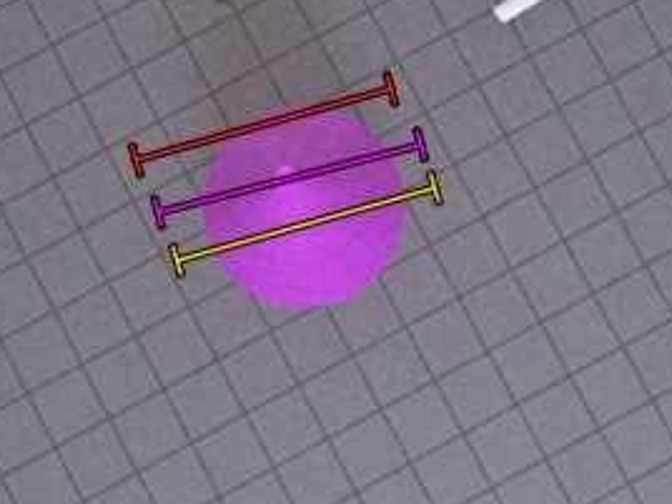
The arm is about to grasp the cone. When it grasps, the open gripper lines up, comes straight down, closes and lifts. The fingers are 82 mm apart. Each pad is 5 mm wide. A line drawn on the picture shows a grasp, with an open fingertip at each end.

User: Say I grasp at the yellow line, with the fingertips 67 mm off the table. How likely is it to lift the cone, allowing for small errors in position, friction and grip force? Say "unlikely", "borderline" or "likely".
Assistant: unlikely
